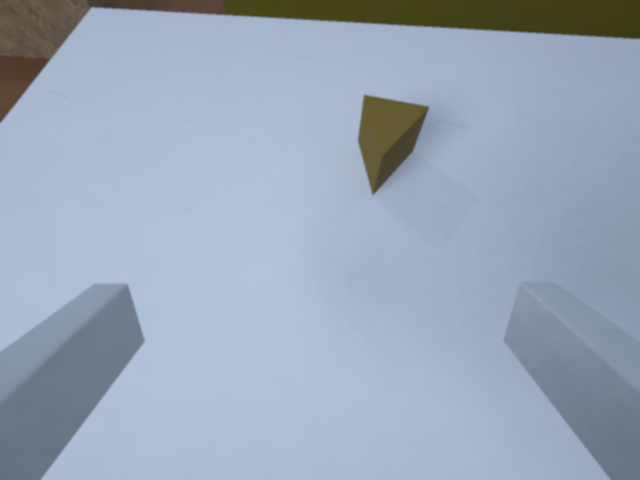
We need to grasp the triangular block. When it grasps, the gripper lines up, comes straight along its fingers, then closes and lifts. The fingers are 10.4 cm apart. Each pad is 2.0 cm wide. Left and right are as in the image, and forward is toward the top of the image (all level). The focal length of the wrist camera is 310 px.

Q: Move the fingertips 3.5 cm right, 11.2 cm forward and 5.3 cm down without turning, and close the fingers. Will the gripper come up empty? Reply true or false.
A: false
